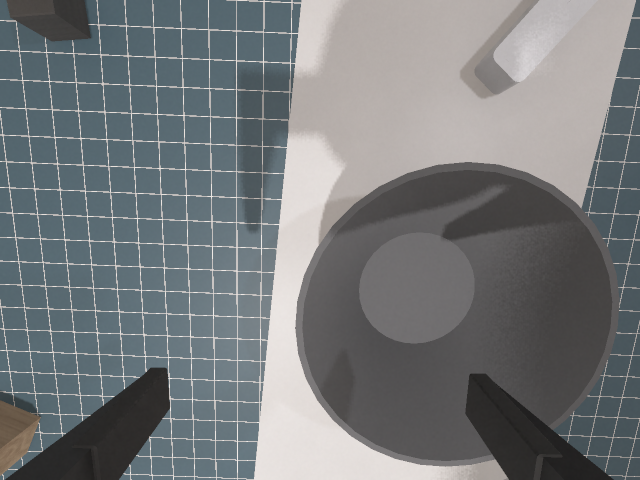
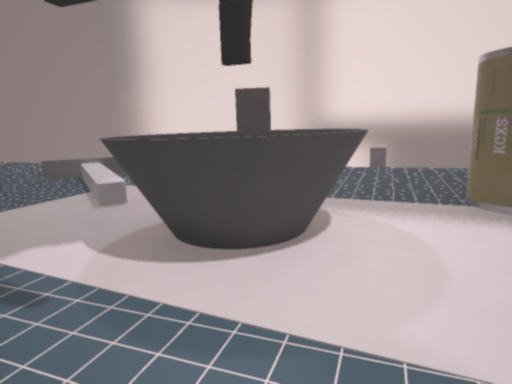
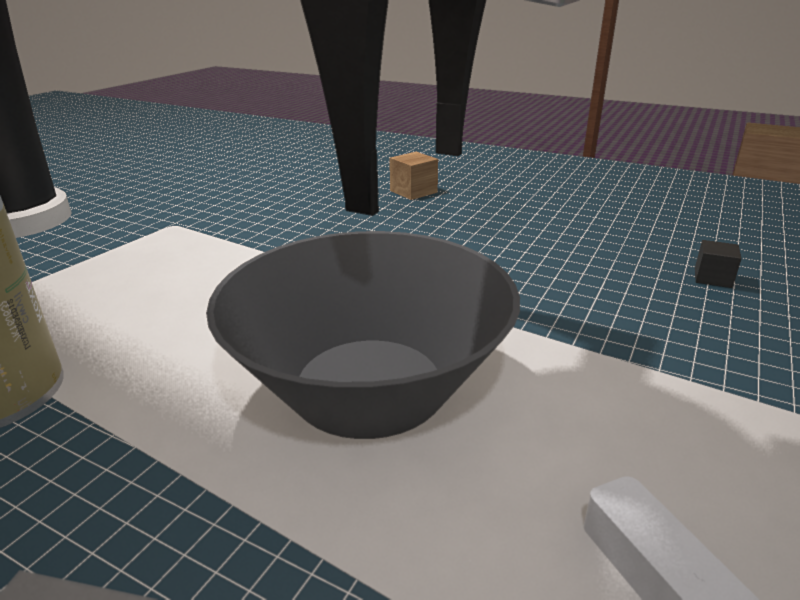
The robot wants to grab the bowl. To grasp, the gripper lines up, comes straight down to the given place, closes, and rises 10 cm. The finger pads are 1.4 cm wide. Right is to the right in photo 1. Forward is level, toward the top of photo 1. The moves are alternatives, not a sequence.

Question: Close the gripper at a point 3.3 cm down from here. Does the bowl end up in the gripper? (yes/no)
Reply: no

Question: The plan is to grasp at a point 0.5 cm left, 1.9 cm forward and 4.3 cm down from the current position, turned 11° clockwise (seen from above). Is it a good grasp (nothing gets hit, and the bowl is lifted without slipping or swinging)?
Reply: No
